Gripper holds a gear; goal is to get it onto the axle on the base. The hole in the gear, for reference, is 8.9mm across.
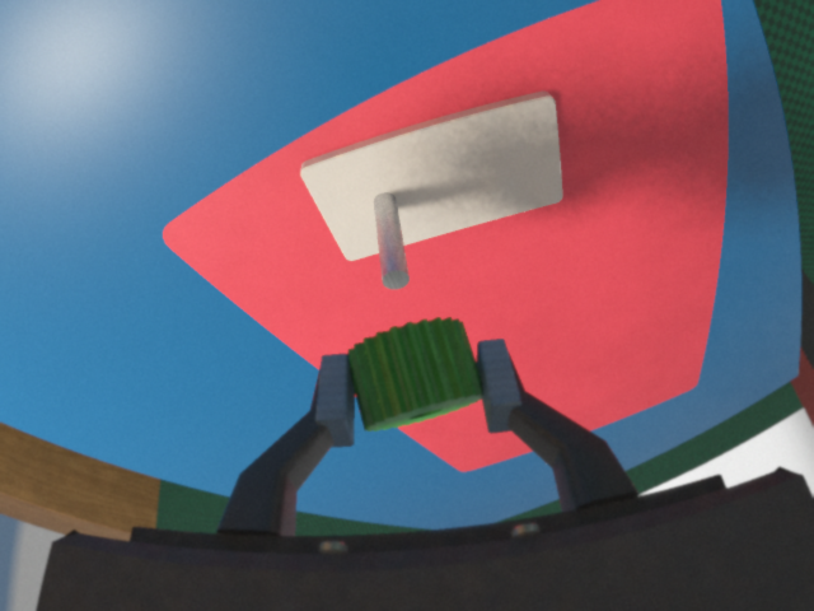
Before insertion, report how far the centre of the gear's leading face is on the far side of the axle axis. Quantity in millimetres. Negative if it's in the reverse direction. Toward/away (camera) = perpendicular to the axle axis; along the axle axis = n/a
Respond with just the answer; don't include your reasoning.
-1

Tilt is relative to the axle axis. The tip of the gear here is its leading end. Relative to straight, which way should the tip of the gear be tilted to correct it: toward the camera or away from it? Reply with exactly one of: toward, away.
away

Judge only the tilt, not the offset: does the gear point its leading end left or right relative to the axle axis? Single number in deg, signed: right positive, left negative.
-8

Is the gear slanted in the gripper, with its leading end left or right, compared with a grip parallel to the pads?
left
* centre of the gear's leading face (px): [405, 342]
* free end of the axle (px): [395, 280]
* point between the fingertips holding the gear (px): [414, 361]
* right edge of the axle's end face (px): [409, 278]
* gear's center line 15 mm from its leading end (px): [420, 396]
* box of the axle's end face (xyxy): [382, 270, 409, 289]
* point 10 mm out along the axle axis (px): [399, 305]
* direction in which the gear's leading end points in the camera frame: [-0.26, -0.90, 0.34]
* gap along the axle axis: 24 mm
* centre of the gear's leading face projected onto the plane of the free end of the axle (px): [396, 277]
